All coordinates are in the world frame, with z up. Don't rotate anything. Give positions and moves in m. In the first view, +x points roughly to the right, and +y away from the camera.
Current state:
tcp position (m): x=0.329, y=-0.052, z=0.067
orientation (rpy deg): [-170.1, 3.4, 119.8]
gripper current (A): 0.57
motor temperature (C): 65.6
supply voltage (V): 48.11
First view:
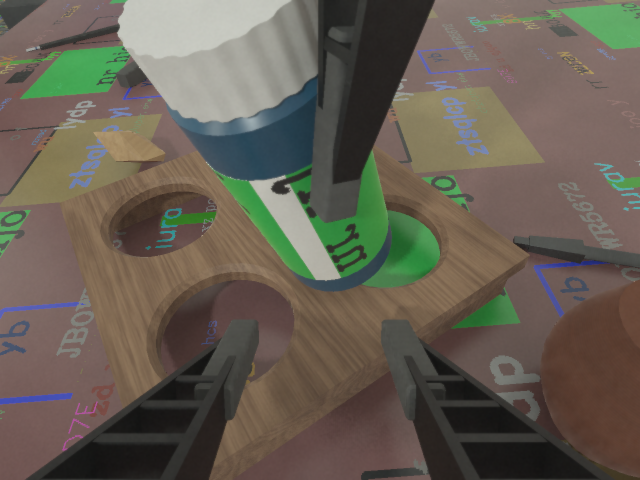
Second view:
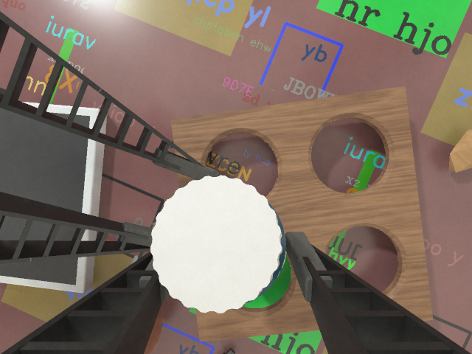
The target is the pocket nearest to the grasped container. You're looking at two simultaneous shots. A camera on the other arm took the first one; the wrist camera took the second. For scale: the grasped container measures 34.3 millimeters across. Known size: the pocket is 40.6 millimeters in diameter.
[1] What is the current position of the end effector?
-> x=0.329, y=-0.052, z=0.067
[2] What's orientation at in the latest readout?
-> [-170.1, 3.4, 119.8]
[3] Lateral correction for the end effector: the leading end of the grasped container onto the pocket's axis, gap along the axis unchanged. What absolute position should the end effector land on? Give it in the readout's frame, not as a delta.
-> x=0.343, y=-0.043, z=0.067
